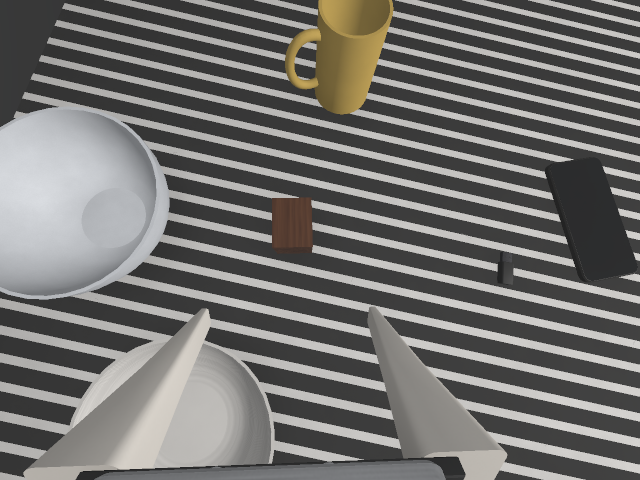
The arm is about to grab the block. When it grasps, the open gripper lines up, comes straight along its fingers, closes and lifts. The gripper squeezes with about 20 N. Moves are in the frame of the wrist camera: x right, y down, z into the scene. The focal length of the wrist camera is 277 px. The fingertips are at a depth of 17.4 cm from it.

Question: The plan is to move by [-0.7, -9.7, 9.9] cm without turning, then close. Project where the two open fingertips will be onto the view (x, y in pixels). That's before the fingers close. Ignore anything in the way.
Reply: [242, 188] and [343, 189]

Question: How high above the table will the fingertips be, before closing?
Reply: 6.3 cm

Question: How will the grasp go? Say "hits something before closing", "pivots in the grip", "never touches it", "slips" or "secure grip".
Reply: never touches it

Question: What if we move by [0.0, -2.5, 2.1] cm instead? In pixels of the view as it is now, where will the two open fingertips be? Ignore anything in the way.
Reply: [221, 271] and [363, 271]

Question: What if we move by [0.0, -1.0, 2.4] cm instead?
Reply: [223, 292] and [362, 291]
